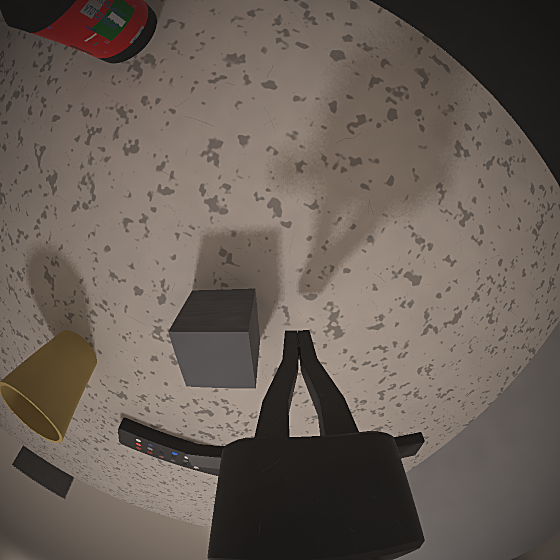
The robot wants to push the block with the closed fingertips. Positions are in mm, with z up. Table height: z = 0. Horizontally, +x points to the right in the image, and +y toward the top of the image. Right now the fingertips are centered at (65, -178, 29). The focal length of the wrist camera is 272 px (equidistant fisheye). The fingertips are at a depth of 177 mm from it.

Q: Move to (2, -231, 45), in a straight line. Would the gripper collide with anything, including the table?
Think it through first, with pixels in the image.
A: Path of the gripper's tip: (297, 336) to (211, 403)
Height above the table: 29 mm to 45 mm
After 24 mm, a finger hits the block at (254, 383).
Answer: Yes.
